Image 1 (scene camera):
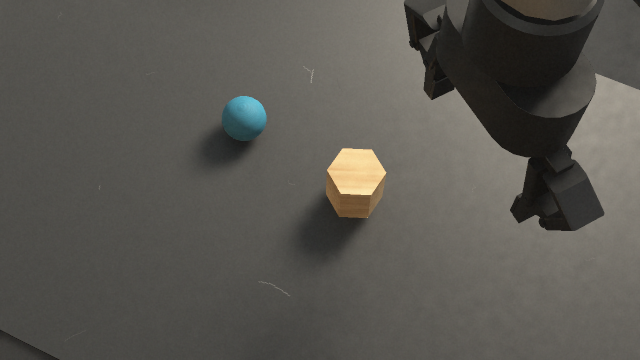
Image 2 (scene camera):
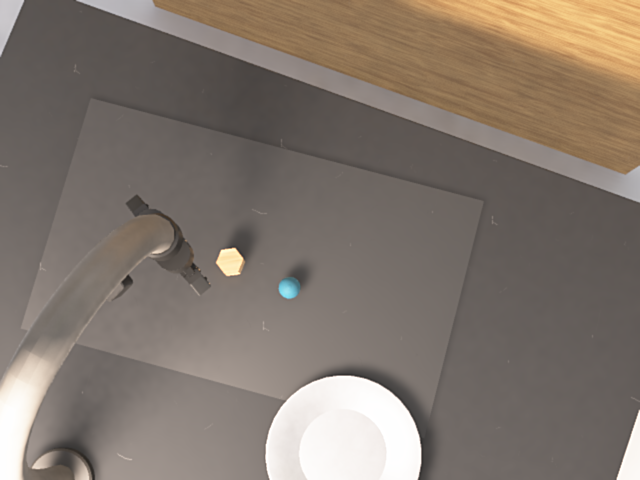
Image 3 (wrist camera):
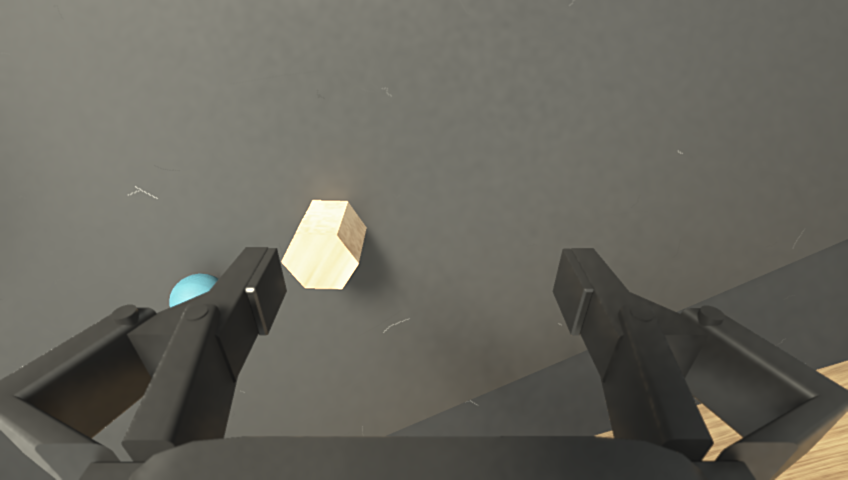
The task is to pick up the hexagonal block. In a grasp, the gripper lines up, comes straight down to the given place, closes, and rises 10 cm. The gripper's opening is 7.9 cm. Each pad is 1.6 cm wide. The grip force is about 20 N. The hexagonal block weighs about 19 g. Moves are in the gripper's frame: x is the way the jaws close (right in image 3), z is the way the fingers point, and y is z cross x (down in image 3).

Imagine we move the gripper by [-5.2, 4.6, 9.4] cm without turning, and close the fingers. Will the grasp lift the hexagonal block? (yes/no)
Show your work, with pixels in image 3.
Open fingertips: [252, 232] and [397, 233]
Their height above the table: 0.9 cm
Way in: clear.
The fingers overlap it by 2.5 cm from their tips.
Width at the pads: 3.7 cm
Once gripped, the pads press on it head-on.
Weight: about 19 g
Center of mass: [327, 243], 0.2 cm horizontally from the middle of where it's gripped
The pads can hold that.
Answer: yes

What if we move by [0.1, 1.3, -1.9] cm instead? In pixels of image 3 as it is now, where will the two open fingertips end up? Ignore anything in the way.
[274, 353] and [571, 354]

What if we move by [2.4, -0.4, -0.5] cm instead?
[364, 267] and [653, 268]

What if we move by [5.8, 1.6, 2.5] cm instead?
[472, 263] and [688, 263]

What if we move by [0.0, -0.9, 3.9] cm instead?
[310, 184] and [530, 185]
